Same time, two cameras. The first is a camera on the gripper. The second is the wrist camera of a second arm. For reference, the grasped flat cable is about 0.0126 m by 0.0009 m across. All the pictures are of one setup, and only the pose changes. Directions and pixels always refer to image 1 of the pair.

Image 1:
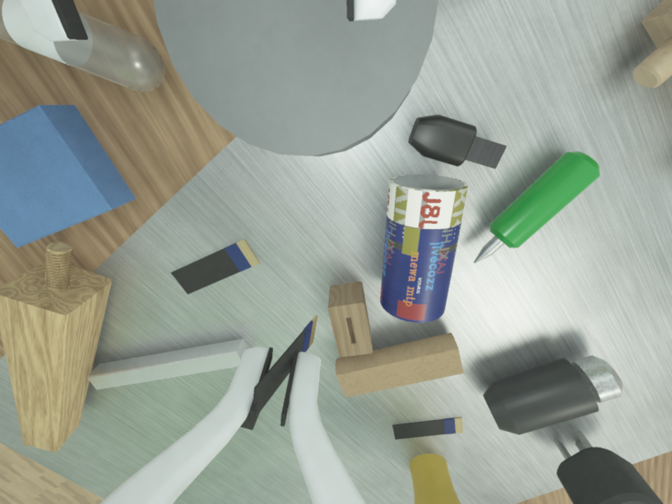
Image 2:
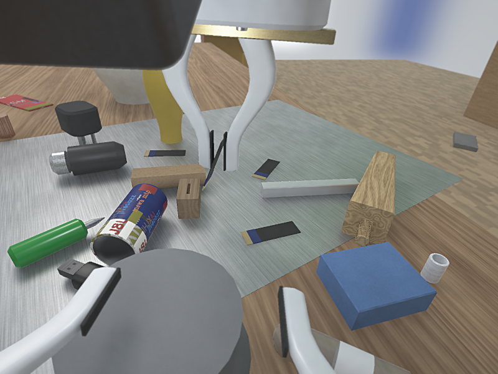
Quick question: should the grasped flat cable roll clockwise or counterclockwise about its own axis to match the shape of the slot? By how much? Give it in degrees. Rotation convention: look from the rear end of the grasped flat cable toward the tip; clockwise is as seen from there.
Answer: counterclockwise, 20°

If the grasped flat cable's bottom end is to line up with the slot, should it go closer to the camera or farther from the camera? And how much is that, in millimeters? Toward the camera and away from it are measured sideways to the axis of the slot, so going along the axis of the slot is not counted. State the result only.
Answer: farther, 7.6 mm

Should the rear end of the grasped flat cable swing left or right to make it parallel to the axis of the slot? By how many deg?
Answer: right, 20°

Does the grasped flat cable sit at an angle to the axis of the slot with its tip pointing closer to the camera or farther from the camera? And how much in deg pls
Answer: farther, 5°

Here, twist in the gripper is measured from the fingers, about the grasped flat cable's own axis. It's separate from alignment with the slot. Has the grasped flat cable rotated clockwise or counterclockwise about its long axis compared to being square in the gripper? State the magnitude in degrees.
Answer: clockwise, 3°
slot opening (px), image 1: (351,331)

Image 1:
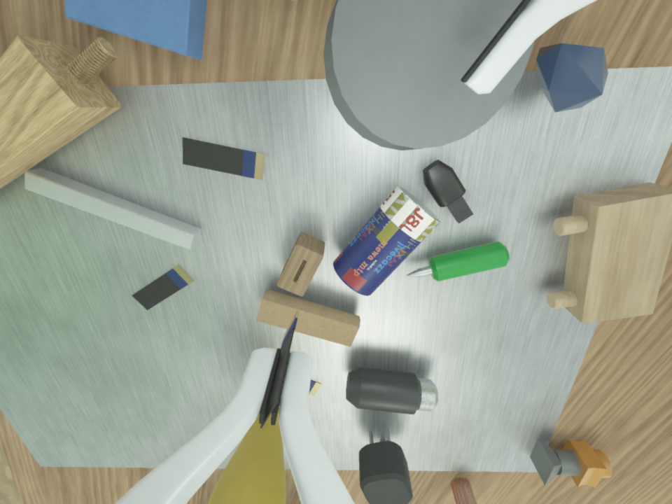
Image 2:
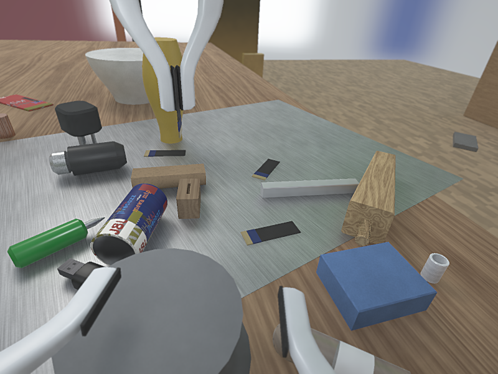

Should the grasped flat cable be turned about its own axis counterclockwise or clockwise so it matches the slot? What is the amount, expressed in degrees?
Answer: 0°

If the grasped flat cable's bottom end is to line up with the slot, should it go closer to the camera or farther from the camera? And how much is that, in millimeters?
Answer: farther, 1.1 mm

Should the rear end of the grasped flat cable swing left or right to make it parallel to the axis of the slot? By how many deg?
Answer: 0°

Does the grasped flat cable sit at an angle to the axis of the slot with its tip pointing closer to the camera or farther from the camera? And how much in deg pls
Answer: 0°

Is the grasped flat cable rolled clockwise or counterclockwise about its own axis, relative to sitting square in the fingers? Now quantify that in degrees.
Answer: clockwise, 19°
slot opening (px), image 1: (299,271)
